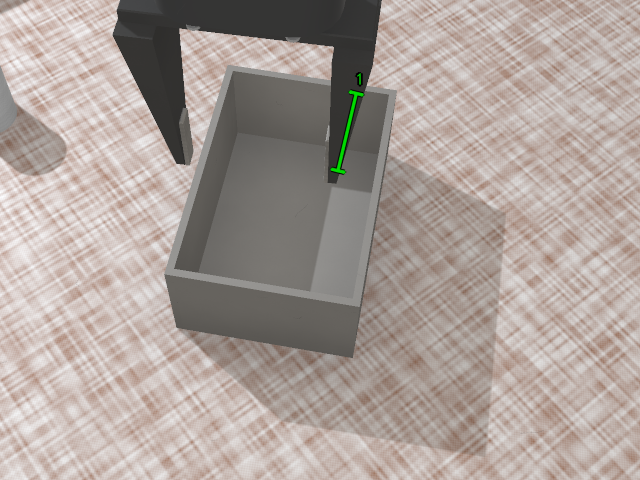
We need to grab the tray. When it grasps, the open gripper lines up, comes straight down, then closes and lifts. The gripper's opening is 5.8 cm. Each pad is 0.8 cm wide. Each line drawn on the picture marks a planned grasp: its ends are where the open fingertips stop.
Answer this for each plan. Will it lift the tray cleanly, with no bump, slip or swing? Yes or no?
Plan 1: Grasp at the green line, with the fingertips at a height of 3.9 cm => Yes
